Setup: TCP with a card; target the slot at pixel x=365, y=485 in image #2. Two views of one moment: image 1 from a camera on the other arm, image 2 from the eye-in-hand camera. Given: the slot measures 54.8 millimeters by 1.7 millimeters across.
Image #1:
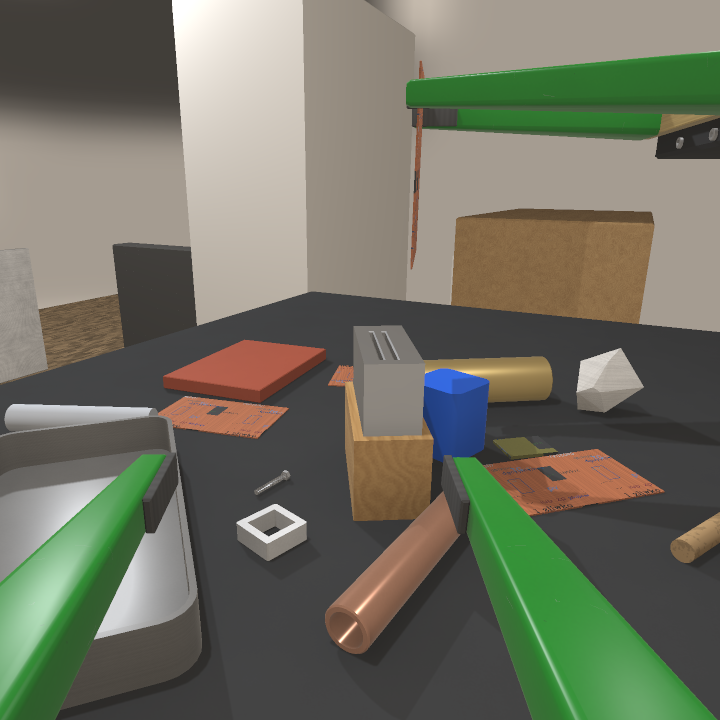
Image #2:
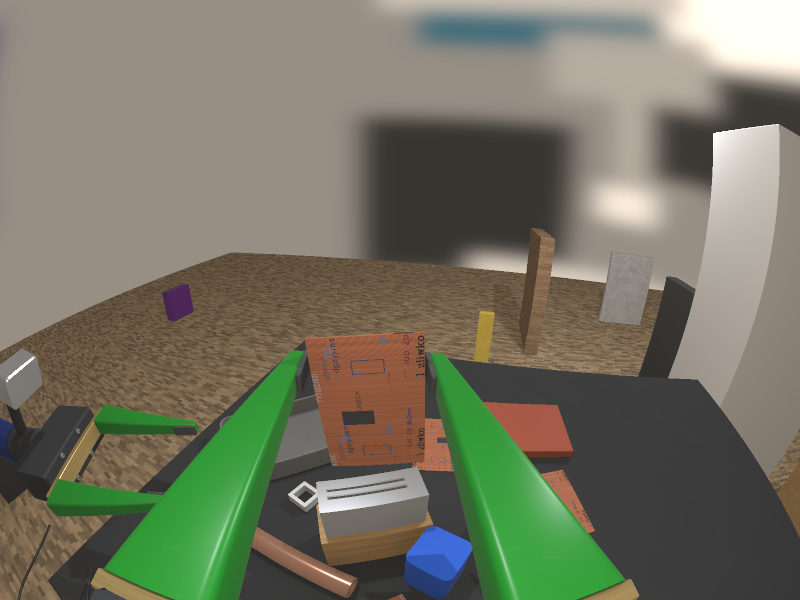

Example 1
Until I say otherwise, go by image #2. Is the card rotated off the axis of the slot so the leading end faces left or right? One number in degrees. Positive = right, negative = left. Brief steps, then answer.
Leading end at (378, 464)
50 mm back along its center line: (370, 399)
If it were straight, that would be at (376, 398)
The difference has a component of 5.8 px left
At about 2.02 px/mm, that's 5.8 / 2.02 = 2.9 mm
Its rear end leans asin(2.9 / 50) = 3° that way, so its leading end points right
Answer: +3
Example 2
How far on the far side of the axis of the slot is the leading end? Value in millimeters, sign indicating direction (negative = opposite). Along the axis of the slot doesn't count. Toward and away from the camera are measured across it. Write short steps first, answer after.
Image #2: leading end at (378, 464), slot at (365, 485)
Image #1: leading end at (413, 259), slot at (376, 344)
Let g be the gap along the axis, d the offset away from image #2's camera, and s the offset to the right in image #2
s ≈ 8.7 mm
In image #2 it looks 12.0 mm out along the axis: 0.61 g + 0.79 d - 0.02 s = 12.0
In image #1 it looks 43.3 mm out along the axis: 0.96 g + 0.01 d + 0.26 s = 43.3
Solving: g = 42.9 mm, d = -17.7 mm
Answer: -17.7
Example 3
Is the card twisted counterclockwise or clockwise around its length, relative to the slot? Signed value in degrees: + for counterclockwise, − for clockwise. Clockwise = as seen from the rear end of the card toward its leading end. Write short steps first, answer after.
Across its leading end, its midline runs from (334, 465) to (422, 461)
Matched to the slot, that would run from (334, 472) to (420, 455)
So it's rolled about 12° clockwise
Answer: -12
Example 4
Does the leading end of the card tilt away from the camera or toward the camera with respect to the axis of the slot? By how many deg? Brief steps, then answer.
Leading end at (378, 464)
50 mm back along its center line: (370, 399)
If it were straight, that would be at (376, 398)
The difference has a component of 0.4 px toward the camera
At about 1.21 px/mm, that's 0.4 / 1.21 = 0.3 mm
Its rear end leans asin(0.3 / 50) = 0° that way
Answer: 0°
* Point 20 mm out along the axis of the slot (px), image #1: (376, 306)
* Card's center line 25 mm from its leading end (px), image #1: (415, 208)
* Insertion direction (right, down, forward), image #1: [-0.01, 0.95, 0.30]
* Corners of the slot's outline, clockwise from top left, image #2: (327, 489), (402, 478), (402, 479), (328, 491)
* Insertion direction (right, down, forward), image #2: [-0.01, 0.94, 0.34]
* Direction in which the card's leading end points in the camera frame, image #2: [0.05, 0.93, 0.35]
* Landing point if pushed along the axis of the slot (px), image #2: (379, 504)
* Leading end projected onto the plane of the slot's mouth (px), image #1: (410, 340)
